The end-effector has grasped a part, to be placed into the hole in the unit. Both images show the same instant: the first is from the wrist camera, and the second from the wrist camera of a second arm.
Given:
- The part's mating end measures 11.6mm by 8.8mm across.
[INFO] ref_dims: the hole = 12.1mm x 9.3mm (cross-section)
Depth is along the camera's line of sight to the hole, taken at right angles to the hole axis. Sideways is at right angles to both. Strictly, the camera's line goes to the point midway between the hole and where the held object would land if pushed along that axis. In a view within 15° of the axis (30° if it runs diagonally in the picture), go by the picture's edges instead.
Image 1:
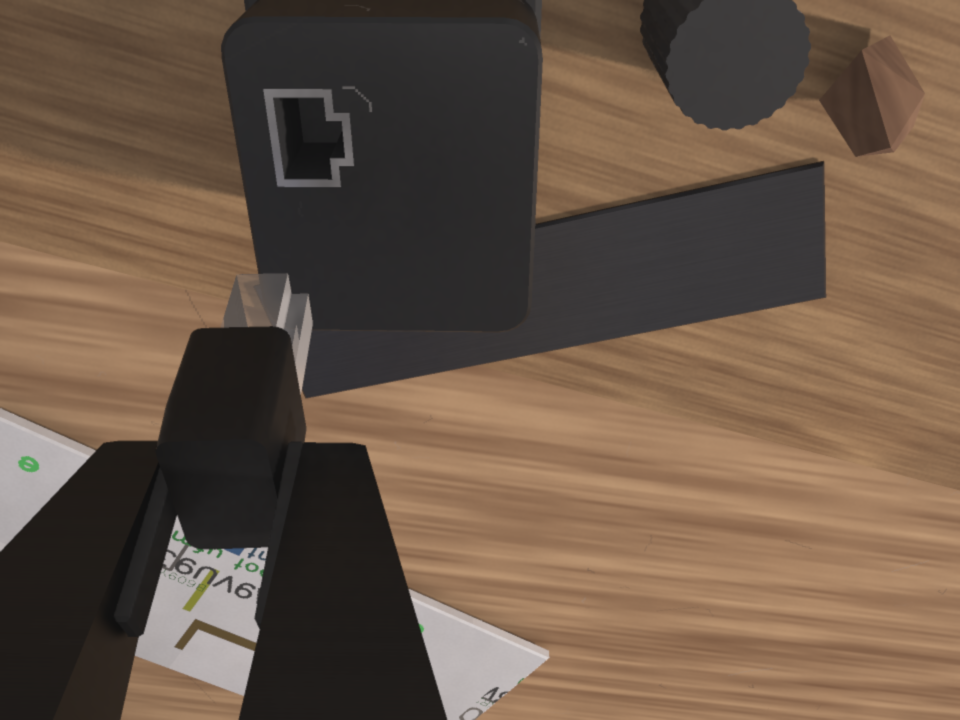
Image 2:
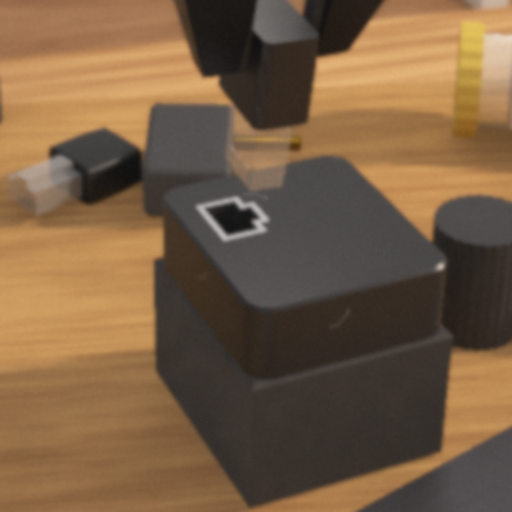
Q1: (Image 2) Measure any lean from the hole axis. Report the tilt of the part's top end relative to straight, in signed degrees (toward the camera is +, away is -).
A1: +3°
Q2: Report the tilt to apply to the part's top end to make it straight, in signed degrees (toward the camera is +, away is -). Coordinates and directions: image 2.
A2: -3°
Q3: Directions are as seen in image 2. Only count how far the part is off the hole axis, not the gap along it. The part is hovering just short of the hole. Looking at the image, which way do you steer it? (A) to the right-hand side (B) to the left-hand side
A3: B
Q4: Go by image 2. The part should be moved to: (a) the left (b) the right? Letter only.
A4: a
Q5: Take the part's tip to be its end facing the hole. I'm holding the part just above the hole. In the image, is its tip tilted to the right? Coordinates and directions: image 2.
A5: No
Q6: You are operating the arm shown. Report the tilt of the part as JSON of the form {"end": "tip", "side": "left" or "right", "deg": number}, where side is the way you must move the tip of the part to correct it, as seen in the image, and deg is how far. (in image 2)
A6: {"end": "tip", "side": "right", "deg": 6}
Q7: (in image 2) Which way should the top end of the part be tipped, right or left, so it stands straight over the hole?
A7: It should be tipped left.
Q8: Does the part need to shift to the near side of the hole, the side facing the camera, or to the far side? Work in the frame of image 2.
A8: far
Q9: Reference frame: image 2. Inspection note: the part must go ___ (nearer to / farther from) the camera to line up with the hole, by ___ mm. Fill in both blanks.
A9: Farther from, 15.7 mm
